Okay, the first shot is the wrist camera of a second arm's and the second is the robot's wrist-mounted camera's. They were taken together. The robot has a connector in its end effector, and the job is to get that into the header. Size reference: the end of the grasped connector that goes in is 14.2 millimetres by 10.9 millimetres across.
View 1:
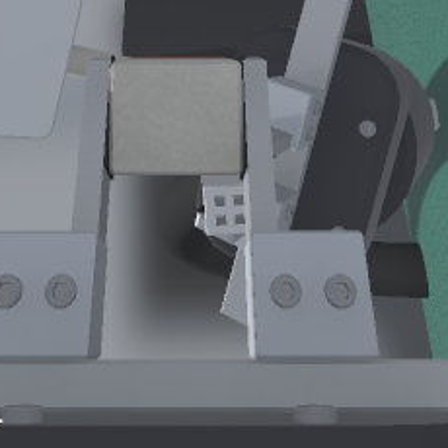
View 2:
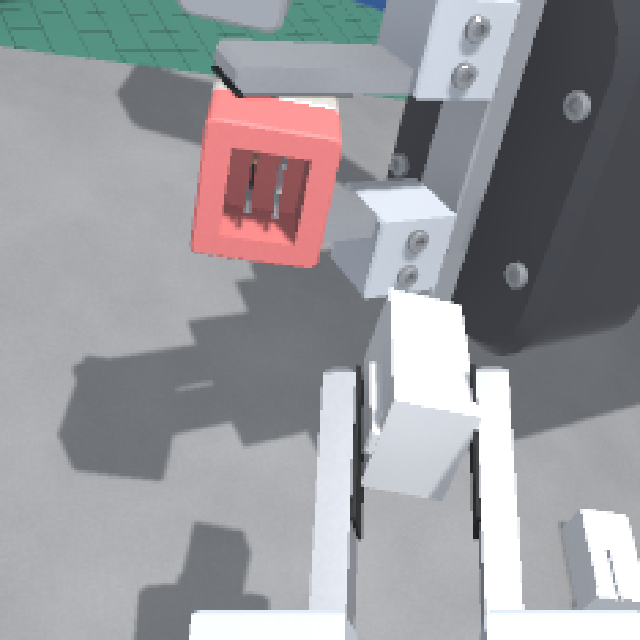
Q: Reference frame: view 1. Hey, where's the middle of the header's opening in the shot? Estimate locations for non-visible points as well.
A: [178, 104]
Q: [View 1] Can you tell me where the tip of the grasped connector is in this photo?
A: [236, 209]
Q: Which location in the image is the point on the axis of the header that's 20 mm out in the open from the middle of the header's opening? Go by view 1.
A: [180, 97]
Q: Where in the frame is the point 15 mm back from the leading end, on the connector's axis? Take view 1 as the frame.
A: [233, 189]
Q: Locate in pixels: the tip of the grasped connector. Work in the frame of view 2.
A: [411, 332]
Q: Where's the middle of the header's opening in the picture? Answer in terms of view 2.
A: [264, 198]
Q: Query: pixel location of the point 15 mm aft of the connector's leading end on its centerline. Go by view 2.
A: [415, 401]
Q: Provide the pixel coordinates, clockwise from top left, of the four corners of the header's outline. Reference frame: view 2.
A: [231, 147], [311, 160], [294, 245], [219, 235]
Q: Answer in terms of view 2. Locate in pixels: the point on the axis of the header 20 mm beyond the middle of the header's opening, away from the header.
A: [259, 274]
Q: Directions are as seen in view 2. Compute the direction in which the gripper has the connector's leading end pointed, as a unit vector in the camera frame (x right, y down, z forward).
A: [-0.04, -0.56, 0.83]
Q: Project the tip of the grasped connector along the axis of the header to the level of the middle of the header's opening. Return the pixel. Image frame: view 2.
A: [403, 289]
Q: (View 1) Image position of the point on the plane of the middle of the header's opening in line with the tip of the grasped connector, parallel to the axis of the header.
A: [240, 224]
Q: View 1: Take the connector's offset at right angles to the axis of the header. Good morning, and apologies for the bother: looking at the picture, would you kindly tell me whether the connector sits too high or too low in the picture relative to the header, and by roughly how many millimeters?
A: Too low, by 24.1 mm
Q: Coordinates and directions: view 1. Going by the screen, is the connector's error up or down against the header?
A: The error is down on the screen.
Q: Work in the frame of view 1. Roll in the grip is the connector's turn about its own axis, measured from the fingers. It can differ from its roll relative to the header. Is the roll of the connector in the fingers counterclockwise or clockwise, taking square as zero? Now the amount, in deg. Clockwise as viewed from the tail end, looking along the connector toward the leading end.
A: 18.9 deg clockwise
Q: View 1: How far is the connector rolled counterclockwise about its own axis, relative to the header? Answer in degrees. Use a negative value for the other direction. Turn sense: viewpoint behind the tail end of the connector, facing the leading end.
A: -3.8
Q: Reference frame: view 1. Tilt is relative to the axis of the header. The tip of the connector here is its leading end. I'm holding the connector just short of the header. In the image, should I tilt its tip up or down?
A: Up
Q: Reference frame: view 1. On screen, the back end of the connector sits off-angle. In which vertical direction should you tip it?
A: Down
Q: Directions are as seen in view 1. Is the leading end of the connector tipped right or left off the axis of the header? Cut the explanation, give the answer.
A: Left
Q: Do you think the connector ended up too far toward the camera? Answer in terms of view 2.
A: No
